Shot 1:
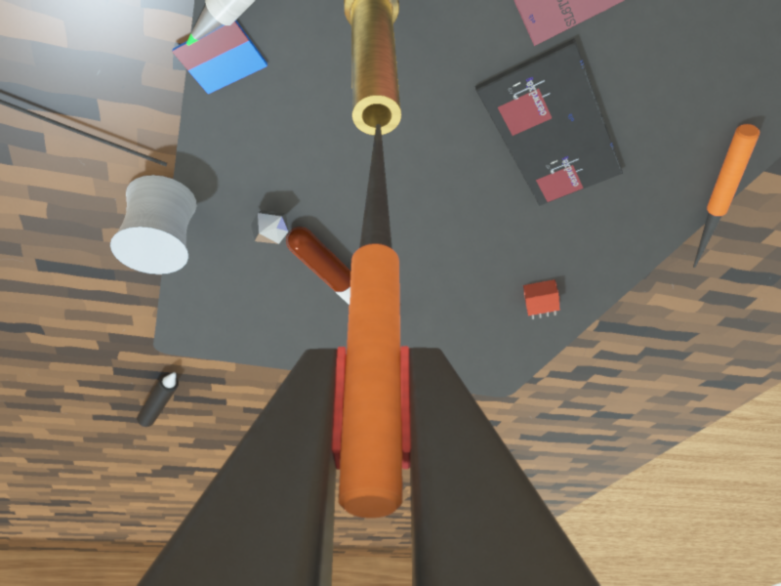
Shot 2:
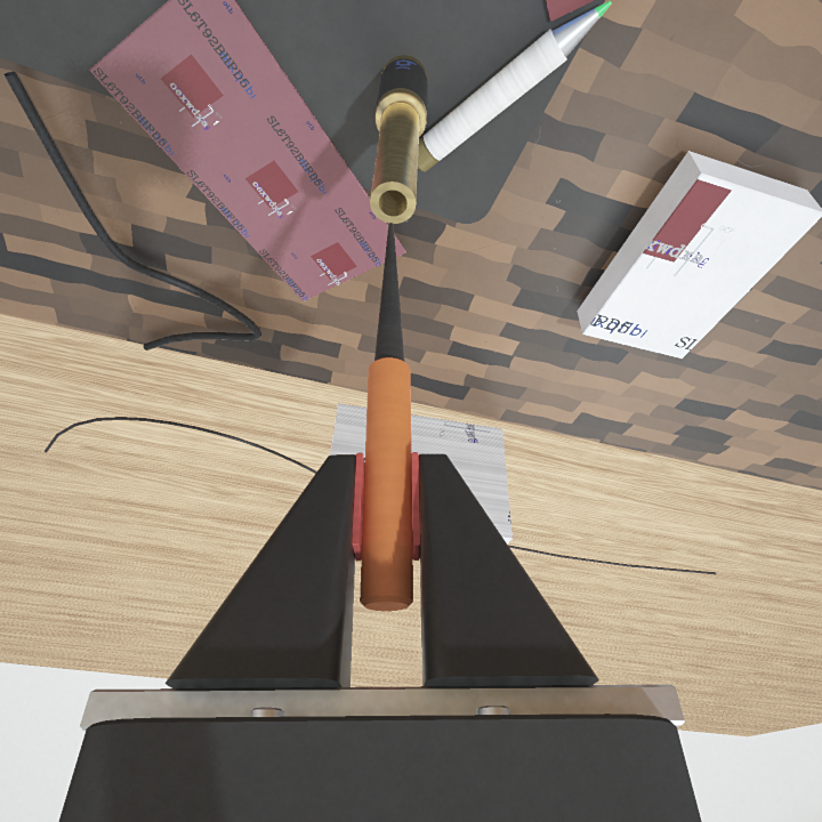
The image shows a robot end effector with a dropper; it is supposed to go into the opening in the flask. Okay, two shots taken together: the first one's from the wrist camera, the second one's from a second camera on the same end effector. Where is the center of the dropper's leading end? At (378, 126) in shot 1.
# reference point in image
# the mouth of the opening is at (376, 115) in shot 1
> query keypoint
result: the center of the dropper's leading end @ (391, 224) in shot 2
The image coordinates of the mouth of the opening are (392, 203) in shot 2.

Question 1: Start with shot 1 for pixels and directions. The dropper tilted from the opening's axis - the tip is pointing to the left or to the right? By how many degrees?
Right, 2°

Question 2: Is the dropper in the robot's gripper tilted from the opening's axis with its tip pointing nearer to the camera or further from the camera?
Further

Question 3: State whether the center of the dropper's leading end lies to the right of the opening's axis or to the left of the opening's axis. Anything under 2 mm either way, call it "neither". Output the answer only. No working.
neither

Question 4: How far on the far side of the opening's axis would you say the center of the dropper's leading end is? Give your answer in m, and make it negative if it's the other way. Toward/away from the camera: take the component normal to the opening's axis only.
-0.0025

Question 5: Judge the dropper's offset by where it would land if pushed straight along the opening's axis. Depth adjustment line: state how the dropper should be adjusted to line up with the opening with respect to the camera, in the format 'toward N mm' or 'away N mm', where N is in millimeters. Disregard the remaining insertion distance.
away 2.5 mm
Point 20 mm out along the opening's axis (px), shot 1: (379, 162)
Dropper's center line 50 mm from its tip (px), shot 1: (375, 246)
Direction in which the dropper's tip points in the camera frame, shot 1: [-0.01, -0.74, 0.67]
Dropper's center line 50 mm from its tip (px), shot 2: (389, 354)
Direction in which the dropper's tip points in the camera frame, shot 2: [-0.01, -0.85, 0.52]
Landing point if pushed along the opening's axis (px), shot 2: (392, 210)
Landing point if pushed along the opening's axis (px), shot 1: (377, 109)

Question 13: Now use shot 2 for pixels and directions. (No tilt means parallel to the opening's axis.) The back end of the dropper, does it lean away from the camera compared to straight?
Yes
